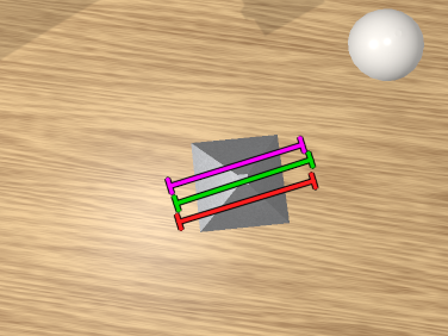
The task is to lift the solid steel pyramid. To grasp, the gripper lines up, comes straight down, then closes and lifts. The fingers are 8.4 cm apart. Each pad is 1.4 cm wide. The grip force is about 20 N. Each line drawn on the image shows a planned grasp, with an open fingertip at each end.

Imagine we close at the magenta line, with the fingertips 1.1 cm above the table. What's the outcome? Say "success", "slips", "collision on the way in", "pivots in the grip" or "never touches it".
slips
